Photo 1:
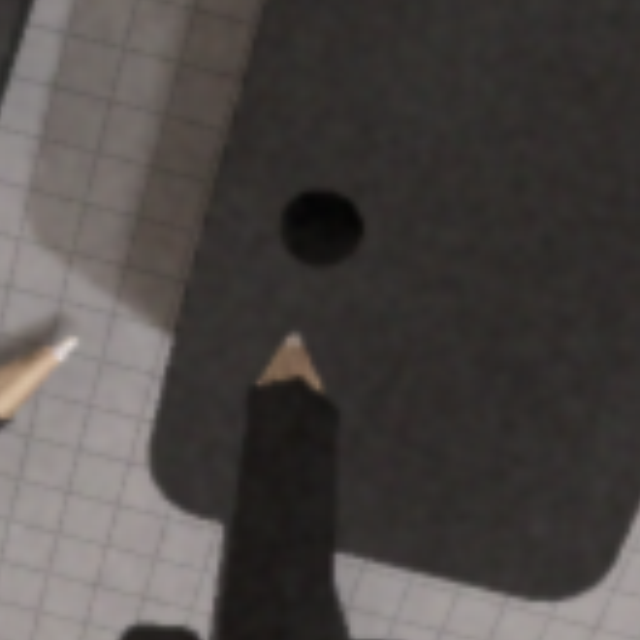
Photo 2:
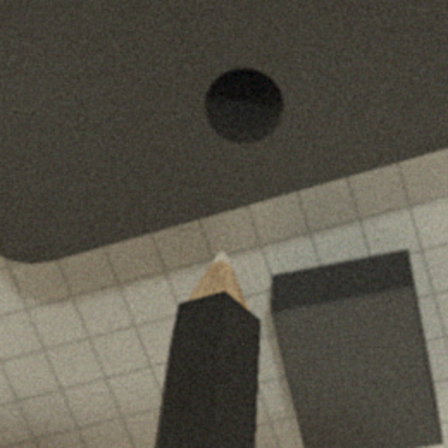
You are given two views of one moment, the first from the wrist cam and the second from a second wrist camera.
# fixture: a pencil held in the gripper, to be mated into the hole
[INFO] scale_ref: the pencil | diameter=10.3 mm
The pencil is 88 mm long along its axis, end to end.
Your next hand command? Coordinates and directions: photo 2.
Shift the pencil 1 mm right and 4 mm to the near side. Then push it straight in.
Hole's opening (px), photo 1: (321, 228)
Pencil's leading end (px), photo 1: (293, 337)
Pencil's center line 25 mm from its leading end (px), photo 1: (284, 450)
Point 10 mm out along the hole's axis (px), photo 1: (319, 257)
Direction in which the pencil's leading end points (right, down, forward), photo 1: [0.05, -0.52, 0.85]
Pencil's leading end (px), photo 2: (222, 255)
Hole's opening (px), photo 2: (244, 106)
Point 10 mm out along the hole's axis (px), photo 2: (241, 133)
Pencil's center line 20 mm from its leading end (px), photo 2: (214, 338)
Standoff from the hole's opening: 40 mm
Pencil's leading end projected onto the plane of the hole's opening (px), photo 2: (234, 130)
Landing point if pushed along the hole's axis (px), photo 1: (304, 207)

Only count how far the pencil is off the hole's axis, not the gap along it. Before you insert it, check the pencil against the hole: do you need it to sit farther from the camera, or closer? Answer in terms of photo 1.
Farther

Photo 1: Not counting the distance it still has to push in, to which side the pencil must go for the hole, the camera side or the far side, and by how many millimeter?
To the far side, 3 mm.
